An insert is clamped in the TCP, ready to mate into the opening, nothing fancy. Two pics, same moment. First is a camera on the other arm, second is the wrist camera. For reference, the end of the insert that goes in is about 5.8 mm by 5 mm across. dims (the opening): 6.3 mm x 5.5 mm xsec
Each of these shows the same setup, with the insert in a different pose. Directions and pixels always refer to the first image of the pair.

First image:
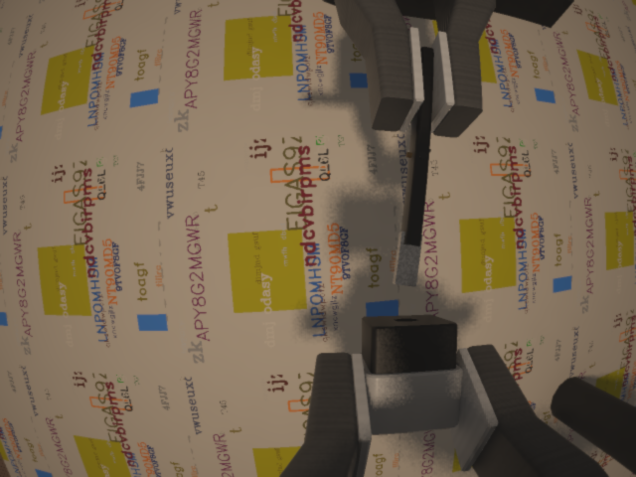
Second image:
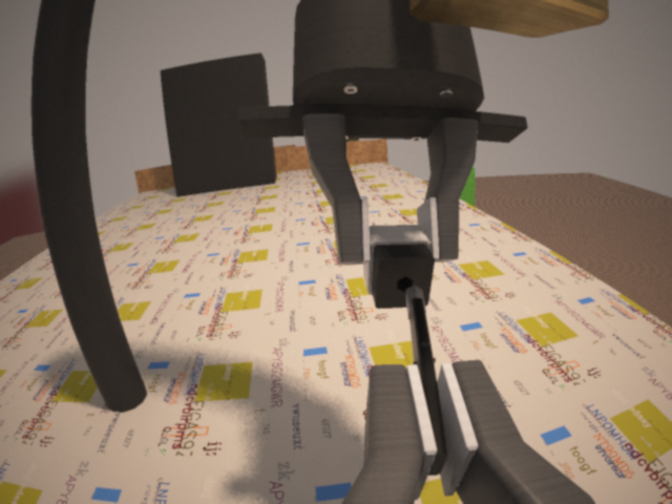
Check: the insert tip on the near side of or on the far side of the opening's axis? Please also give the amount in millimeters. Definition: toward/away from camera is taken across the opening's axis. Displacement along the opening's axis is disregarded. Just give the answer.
Near side, 2.1 mm

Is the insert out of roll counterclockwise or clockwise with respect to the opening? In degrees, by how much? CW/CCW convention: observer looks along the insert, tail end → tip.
0°

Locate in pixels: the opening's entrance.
(406, 320)

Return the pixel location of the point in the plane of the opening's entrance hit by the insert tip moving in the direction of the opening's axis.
(404, 321)

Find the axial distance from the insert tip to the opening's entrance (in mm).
8.3 mm

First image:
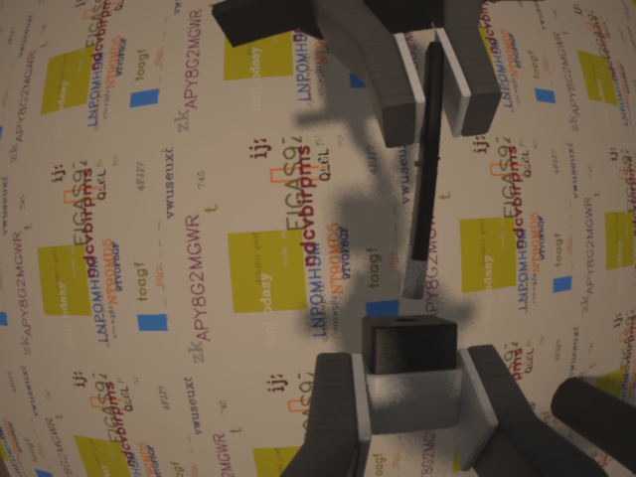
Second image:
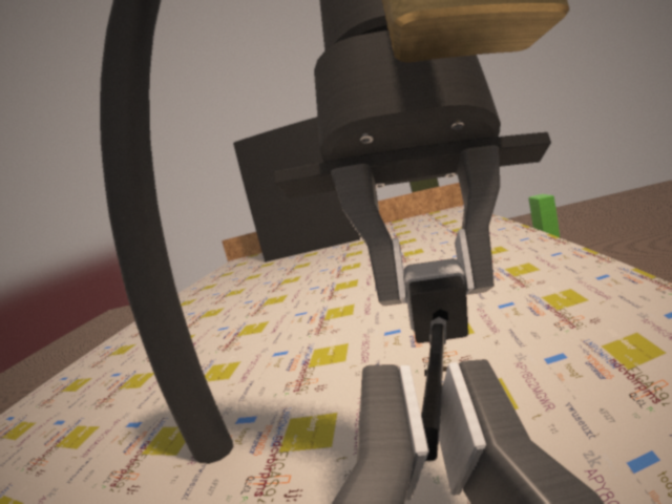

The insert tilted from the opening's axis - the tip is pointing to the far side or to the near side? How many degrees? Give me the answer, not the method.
Far side, 8°

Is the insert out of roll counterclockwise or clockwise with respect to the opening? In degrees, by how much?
Clockwise, 4°

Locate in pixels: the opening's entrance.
(406, 320)

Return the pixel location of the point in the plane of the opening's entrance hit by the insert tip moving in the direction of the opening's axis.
(411, 319)

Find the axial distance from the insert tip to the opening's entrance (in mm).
5.5 mm

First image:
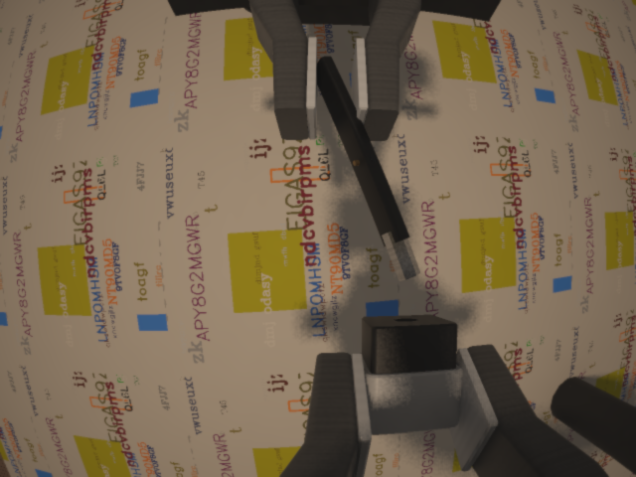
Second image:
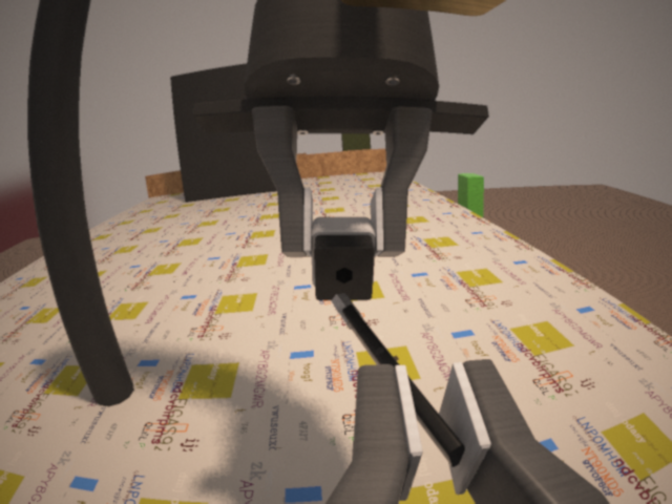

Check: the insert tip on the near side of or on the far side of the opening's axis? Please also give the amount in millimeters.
Far side, 3.4 mm

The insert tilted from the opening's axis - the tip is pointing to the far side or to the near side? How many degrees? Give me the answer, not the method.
Far side, 5°

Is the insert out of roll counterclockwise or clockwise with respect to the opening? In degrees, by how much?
Counterclockwise, 22°

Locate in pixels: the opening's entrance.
(406, 320)

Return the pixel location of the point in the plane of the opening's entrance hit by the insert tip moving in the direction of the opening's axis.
(410, 318)

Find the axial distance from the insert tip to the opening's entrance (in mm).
10.1 mm

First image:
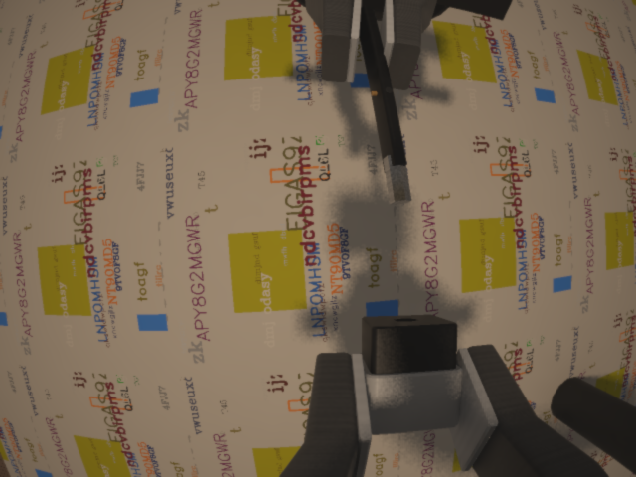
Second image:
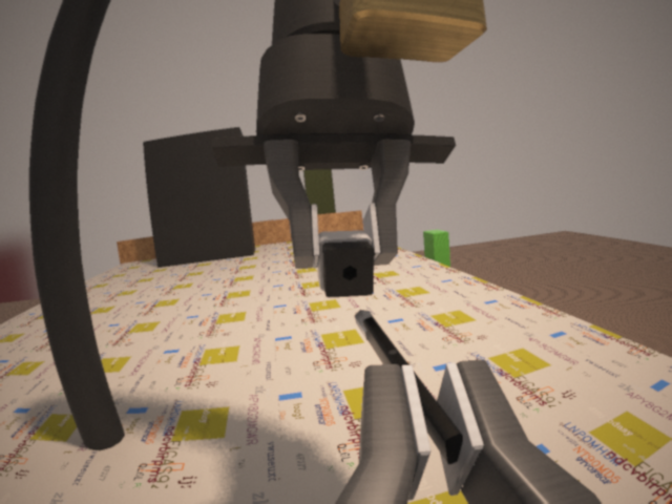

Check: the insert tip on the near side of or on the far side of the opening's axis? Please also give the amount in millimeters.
Far side, 4.9 mm

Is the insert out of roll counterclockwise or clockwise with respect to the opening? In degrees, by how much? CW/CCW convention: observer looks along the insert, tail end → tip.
Counterclockwise, 14°

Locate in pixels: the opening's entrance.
(406, 320)

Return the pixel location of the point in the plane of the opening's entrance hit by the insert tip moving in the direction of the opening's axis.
(402, 317)

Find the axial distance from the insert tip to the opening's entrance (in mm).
29.2 mm

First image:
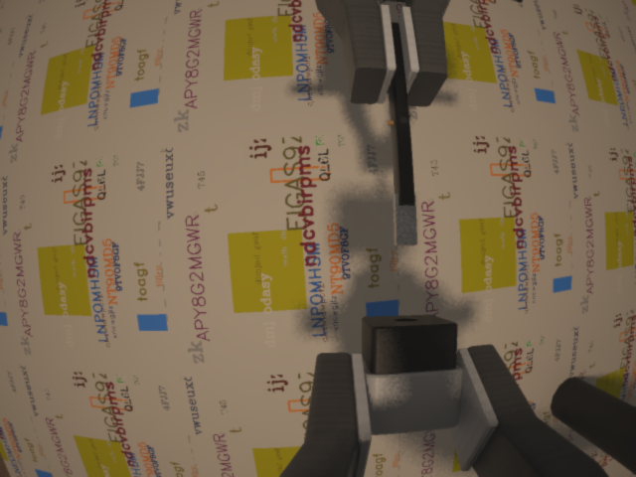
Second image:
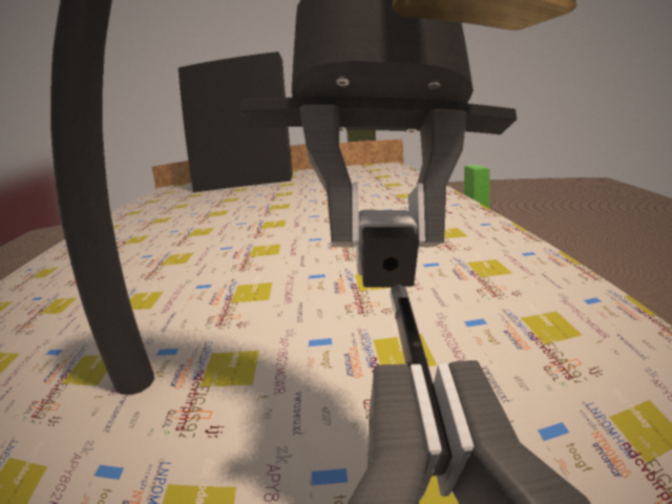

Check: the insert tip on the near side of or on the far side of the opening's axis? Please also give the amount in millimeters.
0.0 mm

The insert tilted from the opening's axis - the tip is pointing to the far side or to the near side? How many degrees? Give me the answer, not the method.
0°

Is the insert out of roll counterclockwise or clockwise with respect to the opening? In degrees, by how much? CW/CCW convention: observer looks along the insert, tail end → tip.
0°

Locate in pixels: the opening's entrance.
(406, 320)

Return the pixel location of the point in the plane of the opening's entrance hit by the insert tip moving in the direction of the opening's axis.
(406, 320)

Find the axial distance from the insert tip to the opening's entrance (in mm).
17.7 mm

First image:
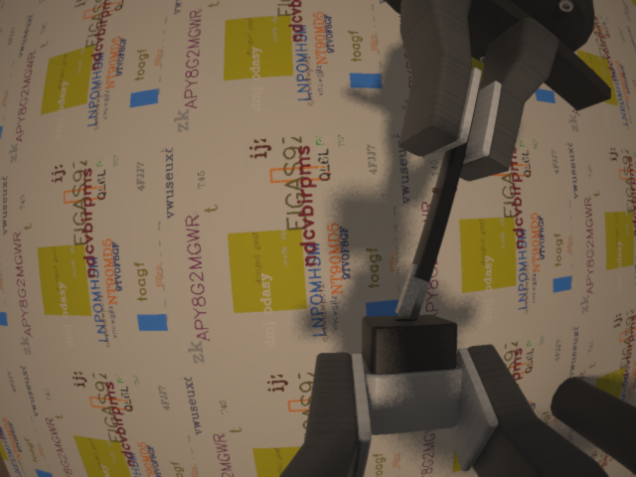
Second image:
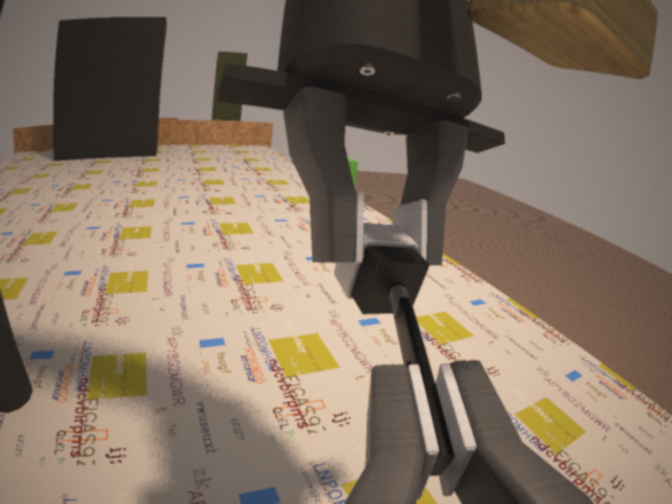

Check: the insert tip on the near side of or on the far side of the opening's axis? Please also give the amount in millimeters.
0.0 mm

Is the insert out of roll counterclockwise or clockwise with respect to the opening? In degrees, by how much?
Counterclockwise, 2°

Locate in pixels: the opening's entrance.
(406, 320)

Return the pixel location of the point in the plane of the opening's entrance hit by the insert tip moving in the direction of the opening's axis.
(406, 320)

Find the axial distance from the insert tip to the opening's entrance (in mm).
1.0 mm
